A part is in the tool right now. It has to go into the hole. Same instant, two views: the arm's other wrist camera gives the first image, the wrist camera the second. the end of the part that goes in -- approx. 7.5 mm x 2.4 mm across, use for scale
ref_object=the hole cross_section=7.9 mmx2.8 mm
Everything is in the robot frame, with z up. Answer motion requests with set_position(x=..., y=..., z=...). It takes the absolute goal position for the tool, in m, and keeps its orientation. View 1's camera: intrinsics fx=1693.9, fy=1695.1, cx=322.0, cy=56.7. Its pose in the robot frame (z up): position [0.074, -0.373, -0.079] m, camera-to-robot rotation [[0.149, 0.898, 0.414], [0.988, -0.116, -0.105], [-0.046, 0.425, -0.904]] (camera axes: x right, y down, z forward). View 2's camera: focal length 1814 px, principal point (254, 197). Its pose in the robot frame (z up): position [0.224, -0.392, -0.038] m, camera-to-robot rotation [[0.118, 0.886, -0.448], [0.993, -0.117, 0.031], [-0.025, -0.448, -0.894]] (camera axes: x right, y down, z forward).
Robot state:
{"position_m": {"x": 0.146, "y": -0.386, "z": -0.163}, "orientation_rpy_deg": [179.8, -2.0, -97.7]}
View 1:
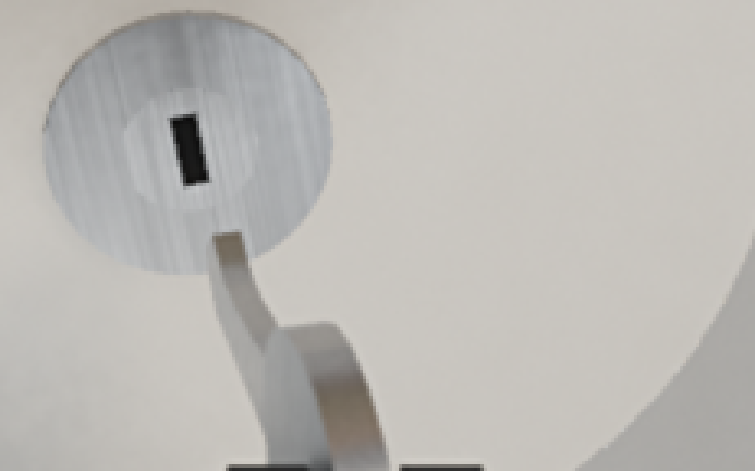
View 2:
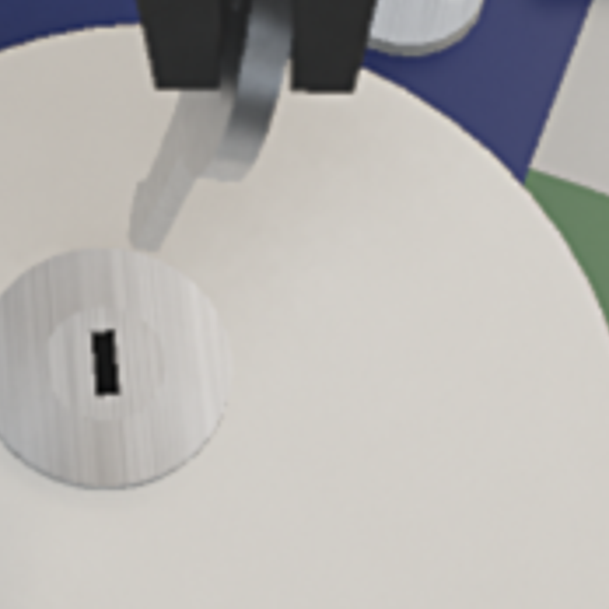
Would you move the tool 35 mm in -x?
set_position(x=0.111, y=-0.386, z=-0.163)
